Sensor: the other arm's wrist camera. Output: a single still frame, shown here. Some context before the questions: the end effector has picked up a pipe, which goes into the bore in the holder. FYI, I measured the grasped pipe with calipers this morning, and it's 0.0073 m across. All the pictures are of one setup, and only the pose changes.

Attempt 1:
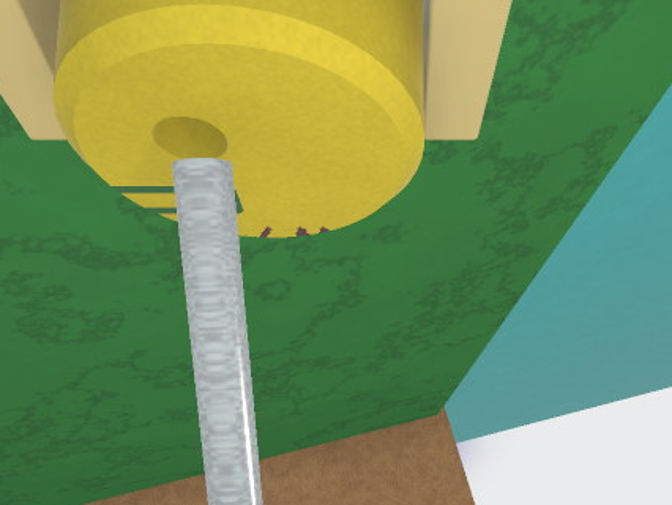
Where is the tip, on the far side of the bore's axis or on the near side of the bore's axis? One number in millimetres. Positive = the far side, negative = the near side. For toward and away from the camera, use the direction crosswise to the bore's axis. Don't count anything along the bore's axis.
-1.7
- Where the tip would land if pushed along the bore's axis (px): (203, 133)

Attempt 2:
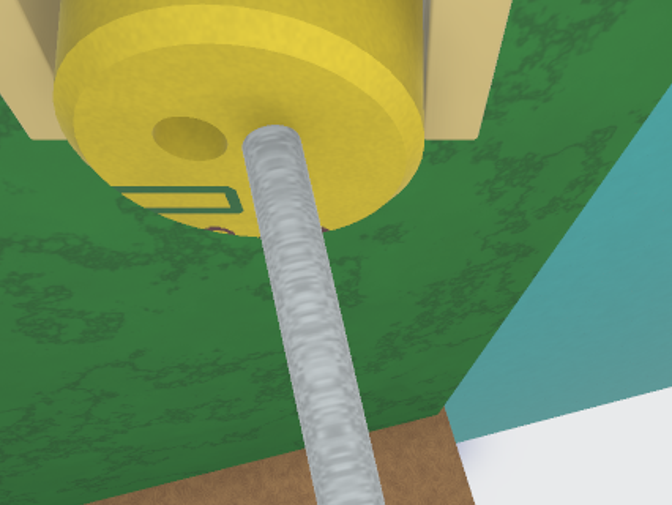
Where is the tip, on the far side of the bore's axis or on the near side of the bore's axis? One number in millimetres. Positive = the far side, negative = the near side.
-4.5
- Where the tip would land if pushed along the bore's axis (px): (272, 129)

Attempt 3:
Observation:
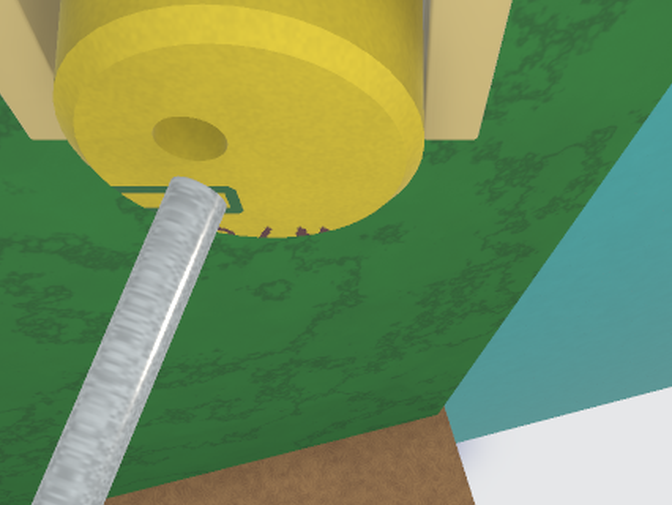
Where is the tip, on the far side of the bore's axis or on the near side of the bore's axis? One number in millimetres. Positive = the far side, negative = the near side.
0.4
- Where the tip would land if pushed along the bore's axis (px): (201, 143)
